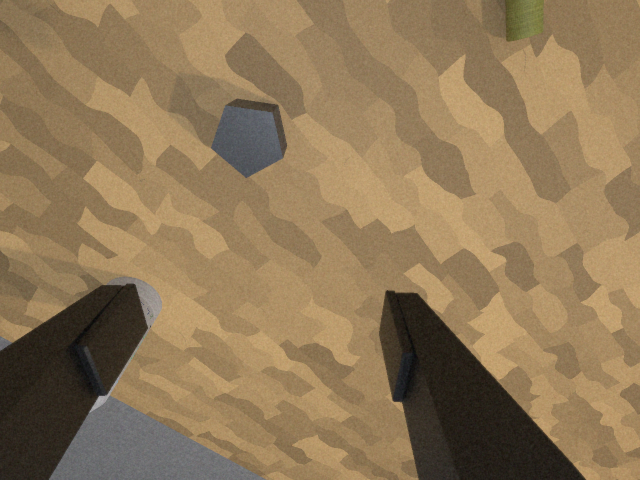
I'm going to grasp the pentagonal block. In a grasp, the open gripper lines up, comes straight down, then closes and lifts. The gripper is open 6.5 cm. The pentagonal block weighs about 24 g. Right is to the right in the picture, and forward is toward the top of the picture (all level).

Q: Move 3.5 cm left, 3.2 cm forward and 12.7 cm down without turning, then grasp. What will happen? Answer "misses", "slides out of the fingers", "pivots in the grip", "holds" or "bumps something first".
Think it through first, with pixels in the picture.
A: Open fingertips: (169, 108) and (287, 112)
Their height above the table: 1.2 cm
Way in: clear.
The fingers overlap it by 1.6 cm from their tips.
Width at the pads: 2.9 cm
Once gripped, the pads press on it about 20° from head-on.
Weight: about 24 g
Center of mass: (252, 135), 1.3 cm horizontally from the middle of where it's gripped
The pads can hold that.
Answer: holds

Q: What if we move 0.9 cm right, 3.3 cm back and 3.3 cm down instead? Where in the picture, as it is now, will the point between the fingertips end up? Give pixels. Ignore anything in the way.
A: (304, 317)

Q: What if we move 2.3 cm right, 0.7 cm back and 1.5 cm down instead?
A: (344, 293)

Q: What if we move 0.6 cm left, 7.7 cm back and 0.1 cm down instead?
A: (265, 461)

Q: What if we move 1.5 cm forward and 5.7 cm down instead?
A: (281, 185)

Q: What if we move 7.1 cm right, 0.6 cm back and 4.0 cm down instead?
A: (465, 251)

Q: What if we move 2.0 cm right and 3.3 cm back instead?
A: (332, 388)

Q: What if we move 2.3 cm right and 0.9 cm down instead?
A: (343, 288)

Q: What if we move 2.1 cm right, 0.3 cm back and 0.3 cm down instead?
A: (337, 309)
